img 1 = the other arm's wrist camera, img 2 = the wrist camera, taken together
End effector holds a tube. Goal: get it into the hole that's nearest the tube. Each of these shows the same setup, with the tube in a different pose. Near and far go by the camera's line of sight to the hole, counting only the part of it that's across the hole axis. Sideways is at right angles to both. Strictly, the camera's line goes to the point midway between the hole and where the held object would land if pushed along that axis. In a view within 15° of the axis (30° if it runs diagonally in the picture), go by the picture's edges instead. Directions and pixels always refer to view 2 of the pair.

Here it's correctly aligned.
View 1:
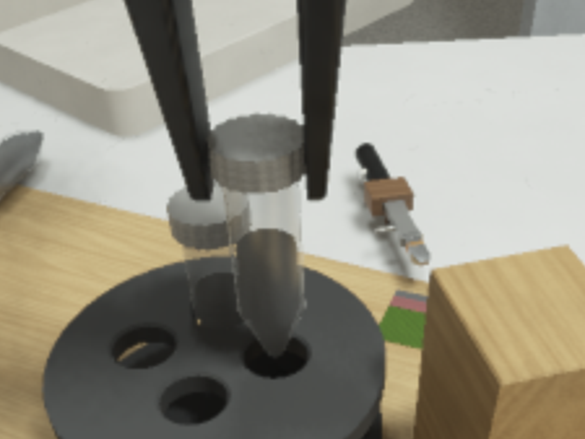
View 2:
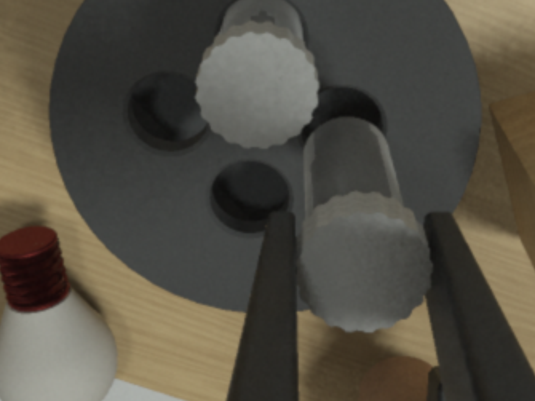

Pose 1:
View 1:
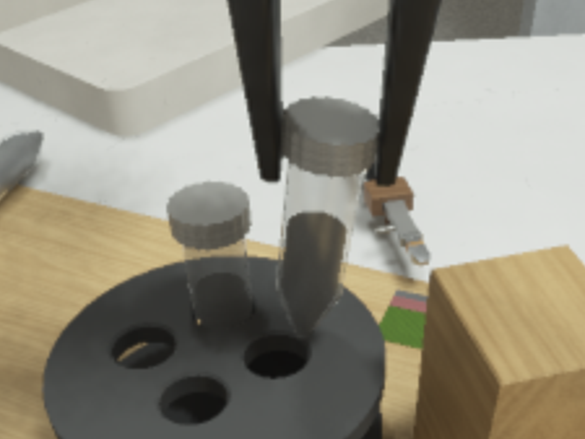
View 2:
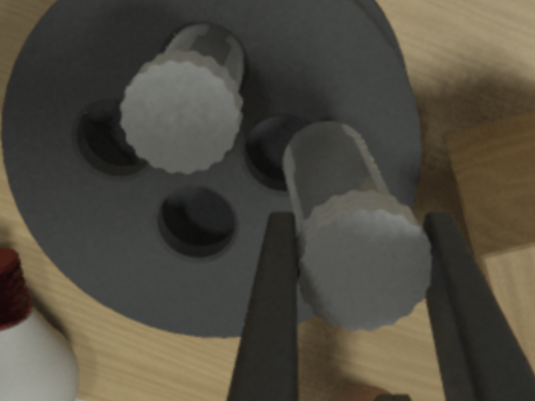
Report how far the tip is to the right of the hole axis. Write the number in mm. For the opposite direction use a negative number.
7
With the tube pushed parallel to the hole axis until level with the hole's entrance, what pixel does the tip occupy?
(316, 131)
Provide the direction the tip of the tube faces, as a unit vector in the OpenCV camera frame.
[-0.09, -0.36, 0.93]
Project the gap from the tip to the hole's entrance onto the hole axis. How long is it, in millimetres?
2 mm

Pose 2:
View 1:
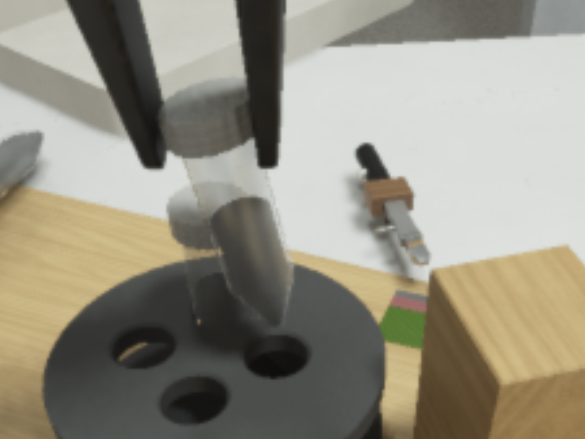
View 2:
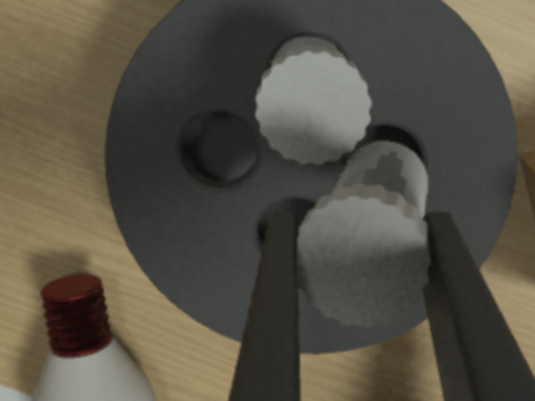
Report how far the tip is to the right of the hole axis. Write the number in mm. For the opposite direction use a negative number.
1
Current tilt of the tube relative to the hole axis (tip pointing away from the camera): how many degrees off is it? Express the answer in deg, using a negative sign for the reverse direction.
5
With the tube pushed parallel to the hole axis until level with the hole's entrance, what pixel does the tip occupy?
(386, 153)
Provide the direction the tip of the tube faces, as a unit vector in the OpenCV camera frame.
[0.19, -0.24, 0.95]
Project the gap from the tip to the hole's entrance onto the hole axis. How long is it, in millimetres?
9 mm

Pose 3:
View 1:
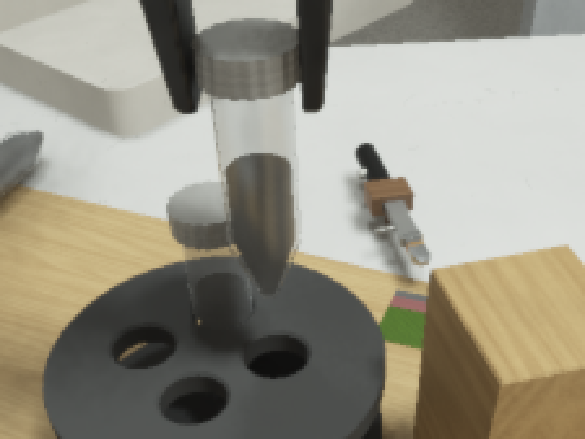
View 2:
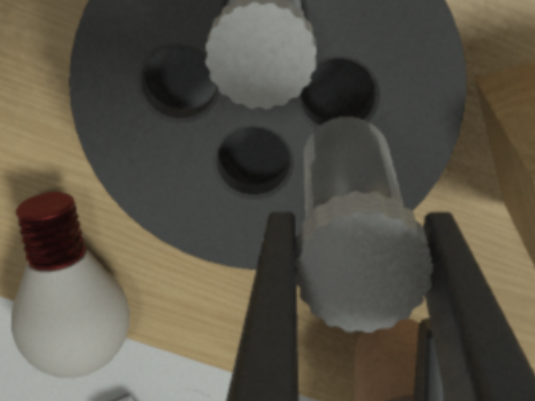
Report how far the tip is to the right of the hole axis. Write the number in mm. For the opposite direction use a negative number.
0
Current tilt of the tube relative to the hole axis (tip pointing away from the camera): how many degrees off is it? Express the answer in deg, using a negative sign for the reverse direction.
0
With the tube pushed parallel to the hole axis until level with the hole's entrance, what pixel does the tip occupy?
(337, 96)
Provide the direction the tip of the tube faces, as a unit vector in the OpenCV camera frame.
[0.01, -0.39, 0.92]
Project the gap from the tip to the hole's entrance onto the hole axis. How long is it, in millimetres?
22 mm

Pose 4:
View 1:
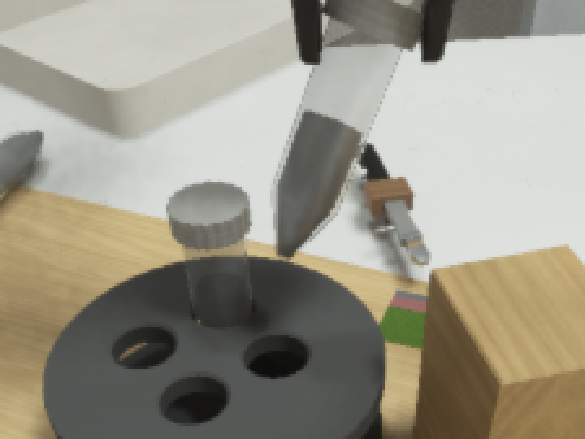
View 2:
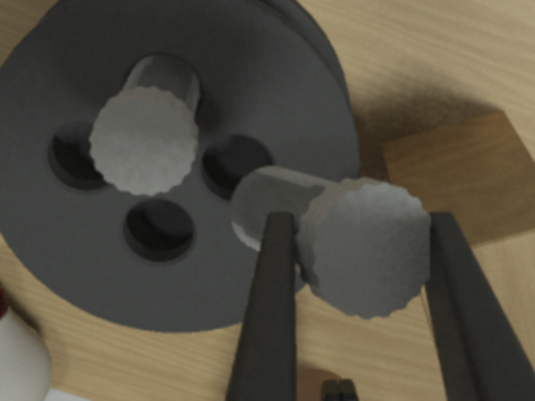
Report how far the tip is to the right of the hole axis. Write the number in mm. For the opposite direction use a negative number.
3
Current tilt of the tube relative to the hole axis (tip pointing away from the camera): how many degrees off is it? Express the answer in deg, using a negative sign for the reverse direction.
20
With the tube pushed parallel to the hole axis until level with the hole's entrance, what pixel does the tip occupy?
(249, 149)
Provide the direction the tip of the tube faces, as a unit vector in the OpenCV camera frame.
[-0.36, -0.09, 0.93]
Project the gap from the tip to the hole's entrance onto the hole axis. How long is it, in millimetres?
29 mm

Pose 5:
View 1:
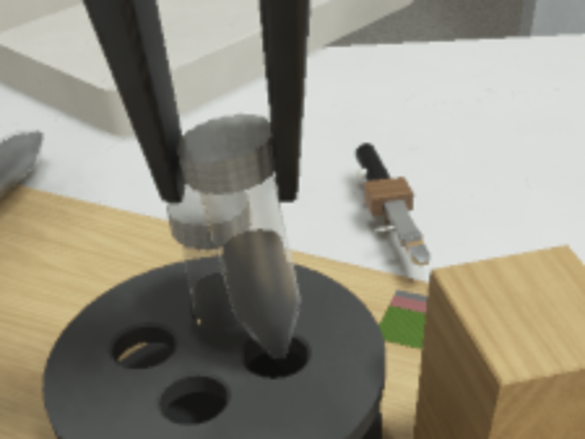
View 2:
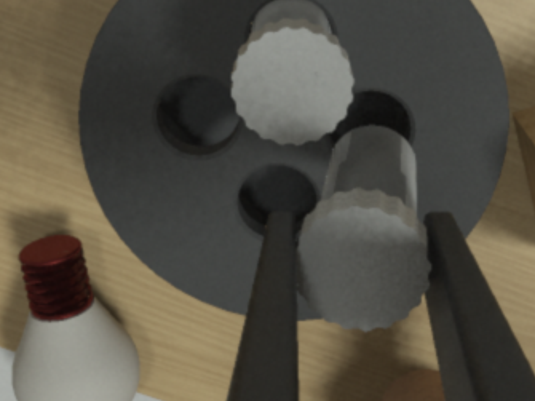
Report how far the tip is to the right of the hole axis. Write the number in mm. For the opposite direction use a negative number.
1
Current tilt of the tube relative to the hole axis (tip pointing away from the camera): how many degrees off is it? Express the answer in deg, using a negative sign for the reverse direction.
3
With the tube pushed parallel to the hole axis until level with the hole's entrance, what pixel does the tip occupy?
(374, 138)
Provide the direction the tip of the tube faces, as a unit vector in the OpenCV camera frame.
[0.13, -0.33, 0.93]
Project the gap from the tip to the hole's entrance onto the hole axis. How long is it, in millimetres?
2 mm
